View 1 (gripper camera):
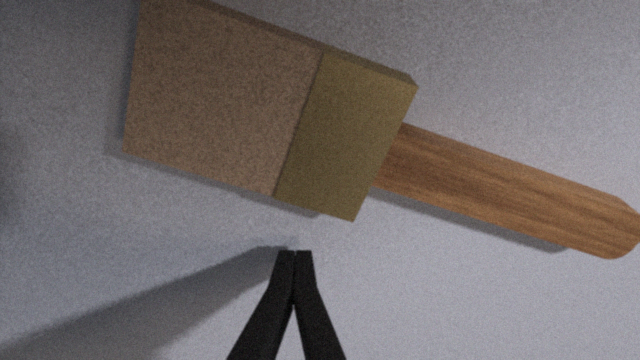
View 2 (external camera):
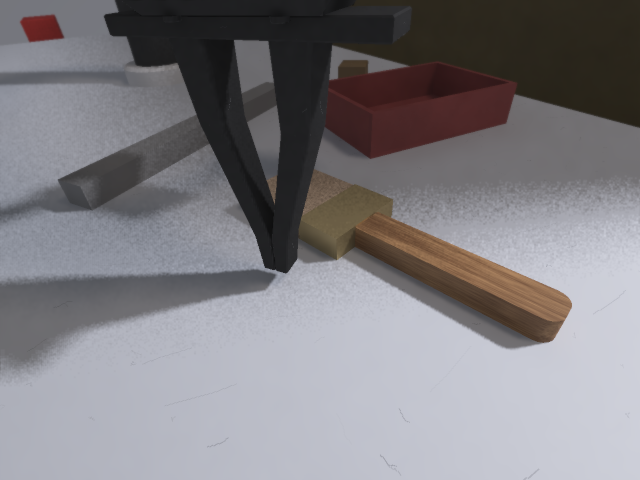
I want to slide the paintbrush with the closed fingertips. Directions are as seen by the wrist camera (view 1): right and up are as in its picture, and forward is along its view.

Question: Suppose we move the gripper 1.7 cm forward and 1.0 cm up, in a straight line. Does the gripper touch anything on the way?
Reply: Yes.

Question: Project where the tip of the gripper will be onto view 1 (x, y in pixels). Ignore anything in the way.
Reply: [298, 228]

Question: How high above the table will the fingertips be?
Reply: -1.1 cm

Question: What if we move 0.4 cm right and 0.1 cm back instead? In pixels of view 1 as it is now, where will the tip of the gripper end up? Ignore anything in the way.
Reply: [306, 263]

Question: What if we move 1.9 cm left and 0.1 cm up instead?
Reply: [240, 259]
